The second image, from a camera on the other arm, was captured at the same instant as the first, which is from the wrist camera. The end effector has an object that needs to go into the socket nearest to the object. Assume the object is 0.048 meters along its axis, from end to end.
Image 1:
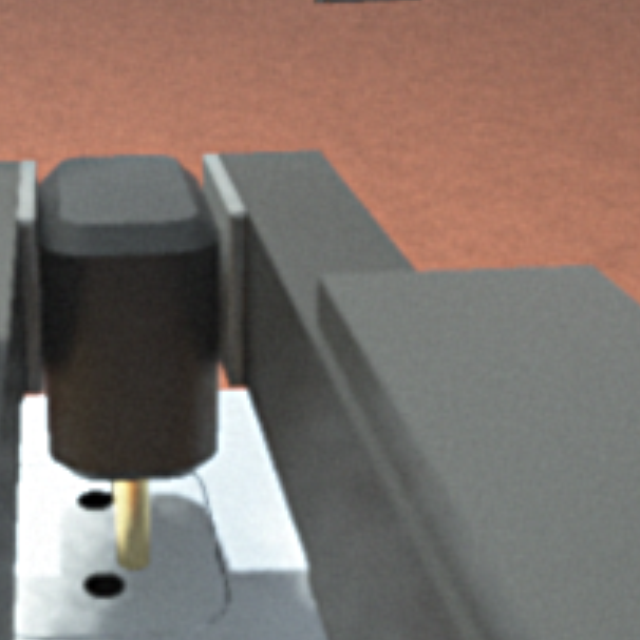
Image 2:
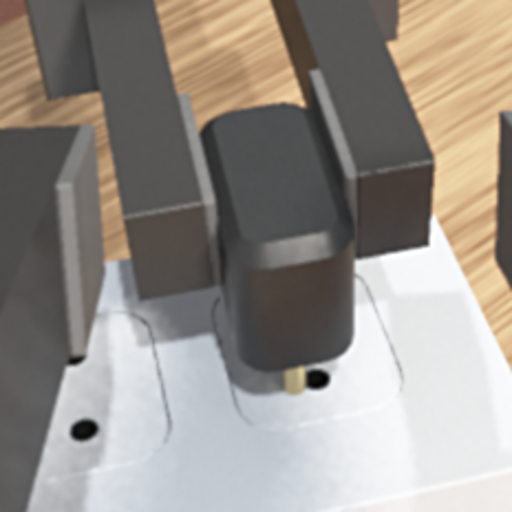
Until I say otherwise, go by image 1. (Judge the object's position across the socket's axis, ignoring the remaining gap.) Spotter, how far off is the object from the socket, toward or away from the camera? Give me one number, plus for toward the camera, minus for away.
-1.3 mm
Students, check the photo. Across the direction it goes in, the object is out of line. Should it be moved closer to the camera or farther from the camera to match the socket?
Closer
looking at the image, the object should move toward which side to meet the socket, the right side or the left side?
the left side
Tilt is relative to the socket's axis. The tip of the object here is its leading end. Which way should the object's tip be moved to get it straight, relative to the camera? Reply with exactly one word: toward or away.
away
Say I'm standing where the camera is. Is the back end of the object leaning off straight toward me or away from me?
Away
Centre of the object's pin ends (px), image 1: (129, 526)
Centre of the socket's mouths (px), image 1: (99, 540)
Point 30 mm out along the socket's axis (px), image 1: (97, 344)
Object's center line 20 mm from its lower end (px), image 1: (126, 391)
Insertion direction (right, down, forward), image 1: [0.02, 0.90, 0.43]
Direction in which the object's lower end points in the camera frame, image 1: [0.03, 0.94, 0.34]
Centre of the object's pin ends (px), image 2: (284, 347)
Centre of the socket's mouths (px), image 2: (304, 343)
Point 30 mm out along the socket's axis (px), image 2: (294, 226)
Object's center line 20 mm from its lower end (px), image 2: (279, 279)
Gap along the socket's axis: 1.3 mm
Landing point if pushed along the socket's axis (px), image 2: (284, 352)
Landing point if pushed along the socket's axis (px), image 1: (129, 534)
